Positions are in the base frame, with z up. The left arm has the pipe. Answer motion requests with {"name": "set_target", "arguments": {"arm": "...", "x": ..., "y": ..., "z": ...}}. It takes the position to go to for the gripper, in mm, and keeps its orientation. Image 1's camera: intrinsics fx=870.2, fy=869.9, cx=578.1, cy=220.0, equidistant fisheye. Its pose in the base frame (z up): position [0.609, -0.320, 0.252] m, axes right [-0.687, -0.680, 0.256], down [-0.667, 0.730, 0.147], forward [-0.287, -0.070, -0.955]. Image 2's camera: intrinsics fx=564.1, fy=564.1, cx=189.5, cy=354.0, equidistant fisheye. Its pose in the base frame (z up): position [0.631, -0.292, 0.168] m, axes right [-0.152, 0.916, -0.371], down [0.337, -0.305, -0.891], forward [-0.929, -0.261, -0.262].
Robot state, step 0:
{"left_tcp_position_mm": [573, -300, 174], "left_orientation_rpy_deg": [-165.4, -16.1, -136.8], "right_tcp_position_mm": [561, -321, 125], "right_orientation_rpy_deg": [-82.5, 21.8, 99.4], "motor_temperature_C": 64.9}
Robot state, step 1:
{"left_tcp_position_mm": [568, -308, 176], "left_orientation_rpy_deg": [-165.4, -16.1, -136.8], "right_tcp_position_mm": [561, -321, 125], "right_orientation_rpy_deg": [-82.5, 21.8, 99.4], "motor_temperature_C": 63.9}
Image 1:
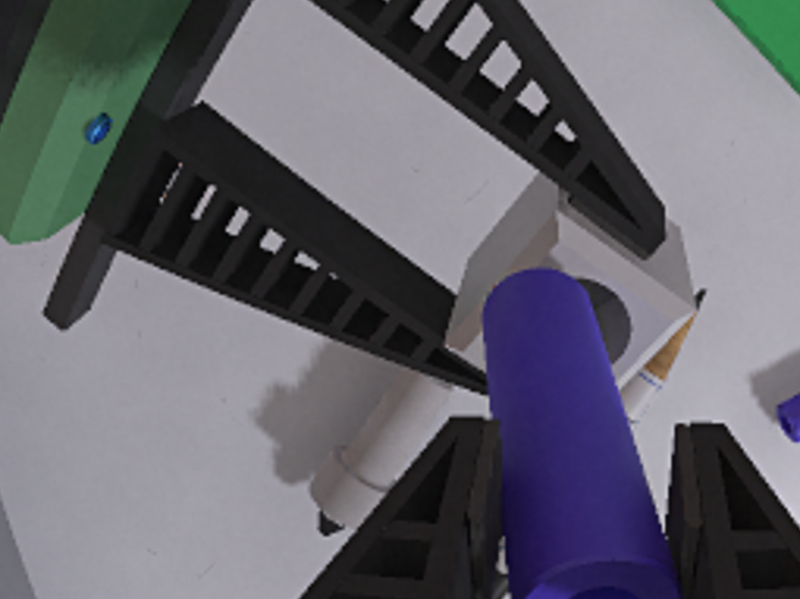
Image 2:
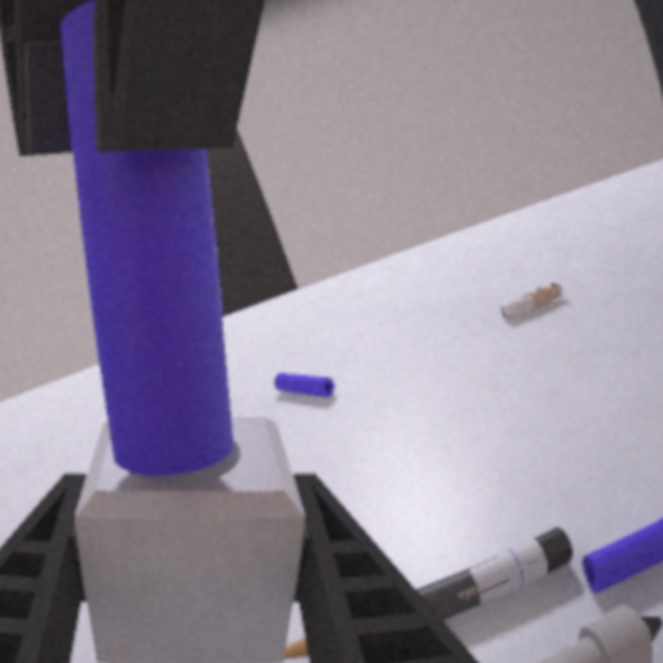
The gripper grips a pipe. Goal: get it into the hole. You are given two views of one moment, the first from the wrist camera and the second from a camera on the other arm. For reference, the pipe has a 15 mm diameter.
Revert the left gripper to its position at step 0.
{"name": "set_target", "arguments": {"arm": "left", "x": 573, "y": -300, "z": 174}}

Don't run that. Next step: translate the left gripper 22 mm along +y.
{"name": "set_target", "arguments": {"arm": "left", "x": 568, "y": -286, "z": 176}}

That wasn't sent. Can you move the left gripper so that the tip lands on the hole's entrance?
{"name": "set_target", "arguments": {"arm": "left", "x": 562, "y": -310, "z": 173}}
